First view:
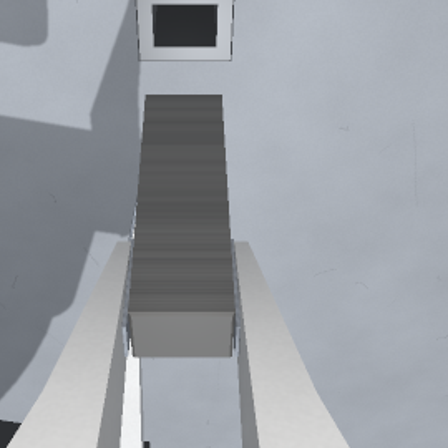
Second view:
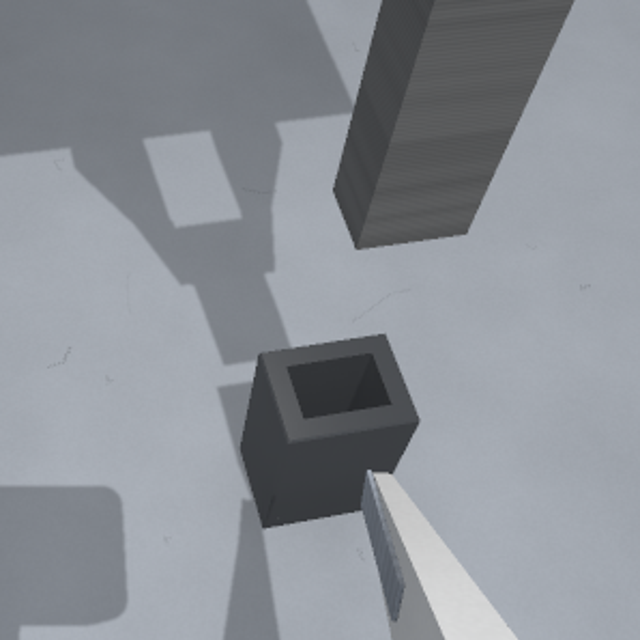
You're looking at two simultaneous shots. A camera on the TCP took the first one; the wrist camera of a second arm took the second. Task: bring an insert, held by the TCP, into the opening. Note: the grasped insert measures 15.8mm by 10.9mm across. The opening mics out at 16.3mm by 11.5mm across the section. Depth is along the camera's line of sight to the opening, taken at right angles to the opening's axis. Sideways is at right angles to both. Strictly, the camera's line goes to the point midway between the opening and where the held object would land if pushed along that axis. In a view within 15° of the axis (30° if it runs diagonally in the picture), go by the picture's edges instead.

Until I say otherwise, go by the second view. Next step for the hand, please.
It's lined up and straight, so guide it straight in.
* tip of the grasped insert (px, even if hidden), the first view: [183, 116]
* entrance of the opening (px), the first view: [184, 26]
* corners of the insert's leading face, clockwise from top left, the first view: [147, 95], [219, 95], [218, 135], [149, 135]
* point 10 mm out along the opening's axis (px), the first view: [184, 45]
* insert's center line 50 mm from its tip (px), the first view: [182, 290]
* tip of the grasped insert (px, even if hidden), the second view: [397, 215]
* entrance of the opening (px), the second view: [338, 385]
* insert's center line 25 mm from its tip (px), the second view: [457, 48]
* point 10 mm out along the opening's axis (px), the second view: [350, 351]
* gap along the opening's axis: 40.6 mm
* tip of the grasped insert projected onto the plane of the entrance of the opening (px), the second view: [338, 385]
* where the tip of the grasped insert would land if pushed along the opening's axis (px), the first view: [184, 26]
